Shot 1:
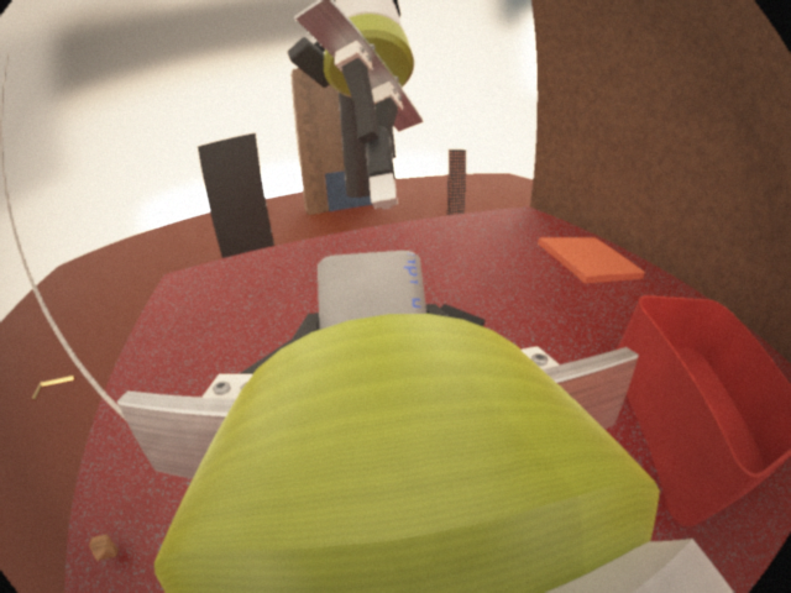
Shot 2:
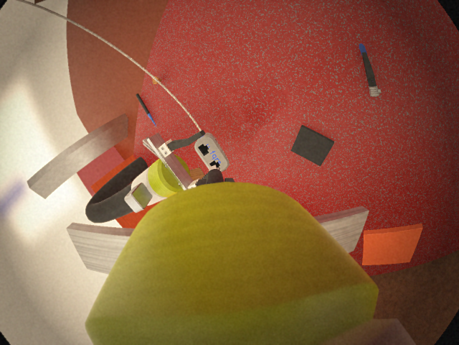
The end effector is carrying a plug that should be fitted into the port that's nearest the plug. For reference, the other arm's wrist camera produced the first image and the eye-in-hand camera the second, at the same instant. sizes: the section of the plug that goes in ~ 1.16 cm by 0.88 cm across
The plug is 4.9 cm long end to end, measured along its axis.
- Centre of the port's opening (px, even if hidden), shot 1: [395, 255]
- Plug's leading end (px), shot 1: [384, 203]
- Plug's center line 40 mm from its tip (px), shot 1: [378, 143]
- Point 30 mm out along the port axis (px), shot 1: [389, 198]
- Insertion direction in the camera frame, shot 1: [0.09, 0.97, -0.24]
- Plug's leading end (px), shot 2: [214, 171]
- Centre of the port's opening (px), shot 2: [214, 166]
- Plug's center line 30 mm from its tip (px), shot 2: [215, 181]
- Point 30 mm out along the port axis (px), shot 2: [215, 174]
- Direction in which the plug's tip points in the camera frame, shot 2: [-0.08, -0.28, 0.96]
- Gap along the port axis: 27 mm
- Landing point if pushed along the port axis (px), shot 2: [213, 164]
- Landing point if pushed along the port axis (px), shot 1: [390, 256]
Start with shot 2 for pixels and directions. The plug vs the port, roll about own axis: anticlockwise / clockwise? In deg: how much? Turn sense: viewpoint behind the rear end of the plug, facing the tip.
Clockwise, 14°
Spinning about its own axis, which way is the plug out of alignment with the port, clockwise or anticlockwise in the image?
It's out clockwise.
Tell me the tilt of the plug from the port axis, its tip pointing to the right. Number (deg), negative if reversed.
0
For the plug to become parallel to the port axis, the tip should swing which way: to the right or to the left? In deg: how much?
0°
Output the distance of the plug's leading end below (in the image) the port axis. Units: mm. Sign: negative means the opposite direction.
-2
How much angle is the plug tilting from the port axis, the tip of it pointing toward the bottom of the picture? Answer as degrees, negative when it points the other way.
0
